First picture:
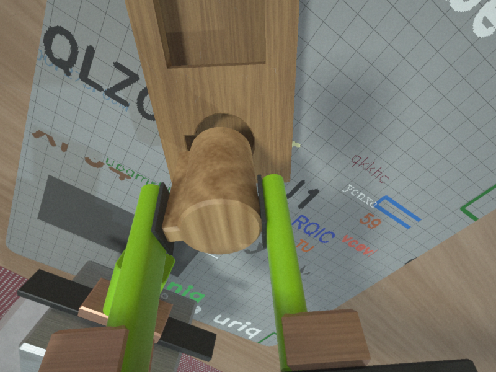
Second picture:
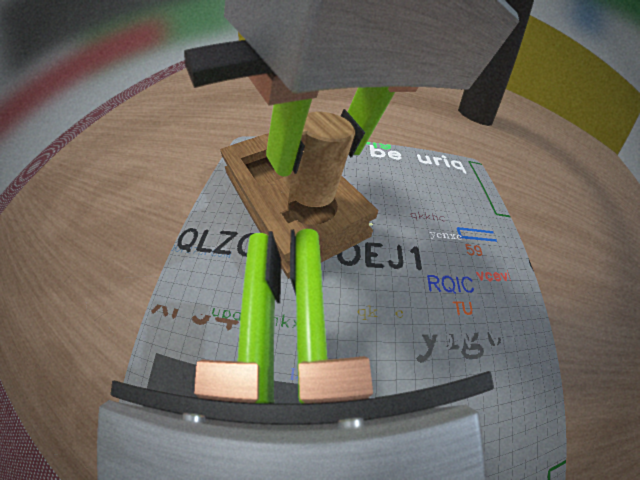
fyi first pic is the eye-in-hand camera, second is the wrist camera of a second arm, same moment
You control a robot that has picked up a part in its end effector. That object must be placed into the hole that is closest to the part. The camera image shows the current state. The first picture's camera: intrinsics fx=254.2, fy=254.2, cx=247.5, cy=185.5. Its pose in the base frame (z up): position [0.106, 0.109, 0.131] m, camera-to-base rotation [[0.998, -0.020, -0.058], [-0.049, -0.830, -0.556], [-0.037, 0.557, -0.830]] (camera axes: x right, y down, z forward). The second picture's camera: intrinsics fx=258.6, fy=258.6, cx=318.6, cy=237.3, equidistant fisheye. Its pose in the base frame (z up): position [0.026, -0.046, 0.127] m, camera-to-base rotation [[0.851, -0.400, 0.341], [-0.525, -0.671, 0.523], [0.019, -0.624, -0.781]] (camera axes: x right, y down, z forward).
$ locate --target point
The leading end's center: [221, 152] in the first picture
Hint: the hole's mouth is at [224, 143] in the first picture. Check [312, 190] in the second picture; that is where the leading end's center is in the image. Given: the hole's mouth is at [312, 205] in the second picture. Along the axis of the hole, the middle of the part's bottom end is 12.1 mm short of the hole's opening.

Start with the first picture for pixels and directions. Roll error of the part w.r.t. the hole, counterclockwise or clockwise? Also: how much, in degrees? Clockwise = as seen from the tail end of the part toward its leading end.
Counterclockwise, 1 deg
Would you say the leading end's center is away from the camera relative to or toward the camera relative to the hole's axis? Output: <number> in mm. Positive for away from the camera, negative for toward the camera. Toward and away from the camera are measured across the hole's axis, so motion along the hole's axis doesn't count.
-0.7
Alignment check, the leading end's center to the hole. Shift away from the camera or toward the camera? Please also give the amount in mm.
Away, 0.7 mm
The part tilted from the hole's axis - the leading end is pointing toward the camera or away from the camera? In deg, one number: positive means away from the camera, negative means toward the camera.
-5
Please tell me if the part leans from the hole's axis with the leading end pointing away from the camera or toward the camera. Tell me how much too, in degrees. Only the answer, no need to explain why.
Toward, 5 deg
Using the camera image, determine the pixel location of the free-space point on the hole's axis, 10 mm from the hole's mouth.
[221, 152]
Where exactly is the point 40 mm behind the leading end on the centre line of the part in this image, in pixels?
[220, 216]
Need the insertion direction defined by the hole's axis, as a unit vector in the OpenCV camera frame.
[0.04, -0.56, 0.83]
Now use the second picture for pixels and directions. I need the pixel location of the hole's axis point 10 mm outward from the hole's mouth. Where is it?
[312, 194]
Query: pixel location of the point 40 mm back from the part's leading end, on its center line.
[324, 135]
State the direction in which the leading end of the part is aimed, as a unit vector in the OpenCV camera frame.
[-0.17, 0.57, 0.80]
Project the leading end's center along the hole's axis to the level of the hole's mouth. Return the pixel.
[312, 205]
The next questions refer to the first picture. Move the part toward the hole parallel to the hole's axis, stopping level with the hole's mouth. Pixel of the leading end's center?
[224, 142]
